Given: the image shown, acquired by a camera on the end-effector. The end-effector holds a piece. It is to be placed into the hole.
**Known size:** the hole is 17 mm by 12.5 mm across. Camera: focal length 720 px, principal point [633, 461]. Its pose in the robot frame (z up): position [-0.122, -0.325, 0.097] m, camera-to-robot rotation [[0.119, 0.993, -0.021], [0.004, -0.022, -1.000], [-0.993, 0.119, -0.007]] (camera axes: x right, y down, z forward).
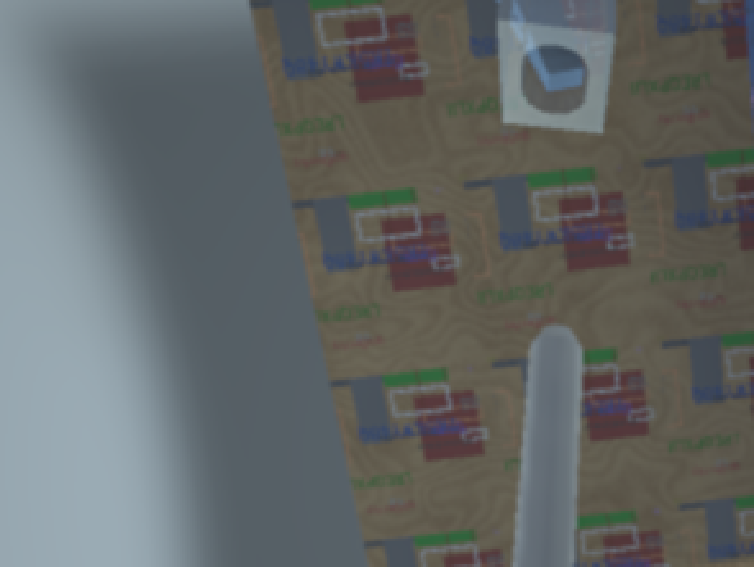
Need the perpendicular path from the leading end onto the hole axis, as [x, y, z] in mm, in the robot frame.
[-0.5, 0.5, 2.9]
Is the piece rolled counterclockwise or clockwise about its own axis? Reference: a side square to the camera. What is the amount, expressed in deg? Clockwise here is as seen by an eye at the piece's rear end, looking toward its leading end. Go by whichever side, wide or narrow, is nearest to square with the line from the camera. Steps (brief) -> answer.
Across its leading end, its midline runs from [542, 338] to [572, 340]
Square to the camera, that would run from [542, 337] to [572, 340]
So it's rolled about 0°
Final answer: 0 degrees
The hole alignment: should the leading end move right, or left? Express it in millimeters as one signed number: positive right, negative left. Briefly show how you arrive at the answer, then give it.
Leading end at [557, 339], hole at [554, 81]
Gap along the axis ≈ 51.9 mm
Pushed straight in, it lands at [570, 84]
Its miss has a component of 16.0 px right
Scale that way ≈ 5.4 px/mm
Offset = 16.0 / 5.4 = 3.0 mm
Final answer: -3.0
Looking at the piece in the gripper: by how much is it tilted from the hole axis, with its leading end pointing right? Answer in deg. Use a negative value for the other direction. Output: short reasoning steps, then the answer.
Leading end at [557, 339]
30 mm back along its center line: [547, 503]
If it were straight, that would be at [547, 514]
The difference has a component of 1.5 px left
At about 6.56 px/mm, that's 1.5 / 6.56 = 0.2 mm
Its rear end leans asin(0.2 / 30) = 0° that way
Final answer: 0
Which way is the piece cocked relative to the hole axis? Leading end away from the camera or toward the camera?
away
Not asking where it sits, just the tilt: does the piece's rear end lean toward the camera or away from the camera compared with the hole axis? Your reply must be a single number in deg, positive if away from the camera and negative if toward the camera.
-11
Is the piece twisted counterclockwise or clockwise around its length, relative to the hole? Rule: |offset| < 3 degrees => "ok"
ok
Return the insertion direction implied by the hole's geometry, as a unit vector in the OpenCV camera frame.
[0.02, -0.96, 0.26]
